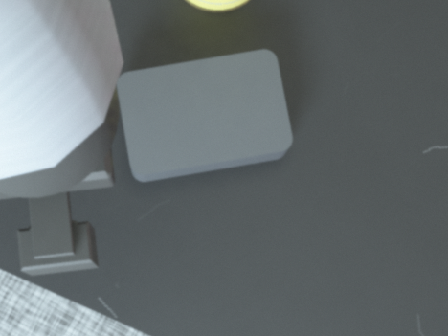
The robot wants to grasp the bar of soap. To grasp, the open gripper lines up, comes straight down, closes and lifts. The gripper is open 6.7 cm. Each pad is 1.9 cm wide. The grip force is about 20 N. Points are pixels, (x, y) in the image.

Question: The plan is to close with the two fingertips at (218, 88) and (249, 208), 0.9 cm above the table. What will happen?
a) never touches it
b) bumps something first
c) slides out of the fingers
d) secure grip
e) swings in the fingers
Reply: b
